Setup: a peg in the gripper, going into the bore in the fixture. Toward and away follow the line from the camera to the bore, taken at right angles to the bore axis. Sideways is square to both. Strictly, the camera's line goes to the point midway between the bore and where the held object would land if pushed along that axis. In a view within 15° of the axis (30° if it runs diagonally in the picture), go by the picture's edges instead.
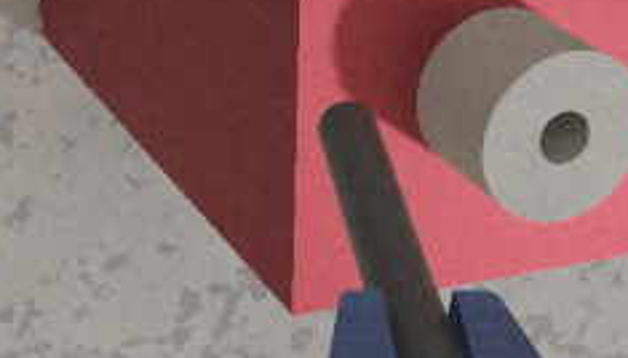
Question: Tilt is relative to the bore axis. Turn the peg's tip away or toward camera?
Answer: toward
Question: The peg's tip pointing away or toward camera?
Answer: away
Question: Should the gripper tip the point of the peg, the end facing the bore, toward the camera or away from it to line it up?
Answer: Toward the camera
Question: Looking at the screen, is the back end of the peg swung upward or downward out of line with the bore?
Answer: downward
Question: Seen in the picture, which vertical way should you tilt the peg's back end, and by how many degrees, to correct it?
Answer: Up, 13°
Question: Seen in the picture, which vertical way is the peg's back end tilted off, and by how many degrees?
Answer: Down, 13°
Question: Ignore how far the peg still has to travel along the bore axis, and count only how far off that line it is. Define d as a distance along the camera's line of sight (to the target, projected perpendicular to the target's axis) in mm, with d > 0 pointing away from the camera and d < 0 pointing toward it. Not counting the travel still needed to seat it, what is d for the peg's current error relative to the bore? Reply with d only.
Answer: -24.5
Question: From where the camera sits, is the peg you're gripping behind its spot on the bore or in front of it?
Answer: In front
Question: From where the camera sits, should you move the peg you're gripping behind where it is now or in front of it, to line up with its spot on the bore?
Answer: Behind
